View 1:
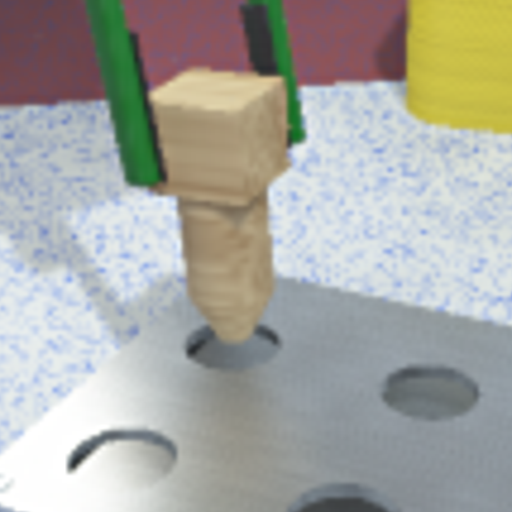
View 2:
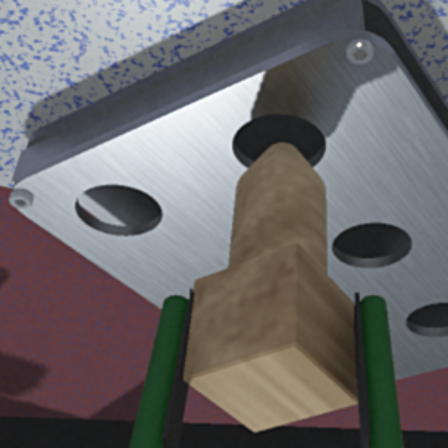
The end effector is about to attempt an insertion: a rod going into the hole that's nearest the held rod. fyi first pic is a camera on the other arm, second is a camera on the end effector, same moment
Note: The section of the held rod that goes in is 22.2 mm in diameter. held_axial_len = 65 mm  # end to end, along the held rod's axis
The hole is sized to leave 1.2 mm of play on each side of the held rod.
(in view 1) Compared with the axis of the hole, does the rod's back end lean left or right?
Left

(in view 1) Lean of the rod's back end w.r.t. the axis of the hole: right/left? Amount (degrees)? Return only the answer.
Left, 3°

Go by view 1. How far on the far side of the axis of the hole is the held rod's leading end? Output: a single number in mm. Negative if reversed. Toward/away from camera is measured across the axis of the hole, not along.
0.5

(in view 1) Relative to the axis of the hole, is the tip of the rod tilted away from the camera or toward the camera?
Toward

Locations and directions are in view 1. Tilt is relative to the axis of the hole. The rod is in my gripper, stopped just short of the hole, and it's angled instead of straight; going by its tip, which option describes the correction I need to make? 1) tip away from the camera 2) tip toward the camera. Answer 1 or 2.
1

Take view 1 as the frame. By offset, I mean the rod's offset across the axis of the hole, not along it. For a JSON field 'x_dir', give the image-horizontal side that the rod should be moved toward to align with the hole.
left

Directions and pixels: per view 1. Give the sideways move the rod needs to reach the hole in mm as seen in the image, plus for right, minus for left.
-0.8 mm
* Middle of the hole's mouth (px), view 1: (232, 344)
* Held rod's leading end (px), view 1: (235, 335)
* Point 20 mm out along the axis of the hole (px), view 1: (230, 276)
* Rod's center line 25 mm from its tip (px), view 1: (227, 246)
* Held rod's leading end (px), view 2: (282, 153)
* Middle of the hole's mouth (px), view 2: (279, 146)
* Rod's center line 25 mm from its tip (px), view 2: (279, 229)
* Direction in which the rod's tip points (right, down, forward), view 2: [0.00, -0.67, 0.74]
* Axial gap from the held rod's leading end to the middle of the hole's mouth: 2.5 mm
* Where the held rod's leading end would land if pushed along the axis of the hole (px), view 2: (282, 146)
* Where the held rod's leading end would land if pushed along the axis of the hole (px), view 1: (235, 343)
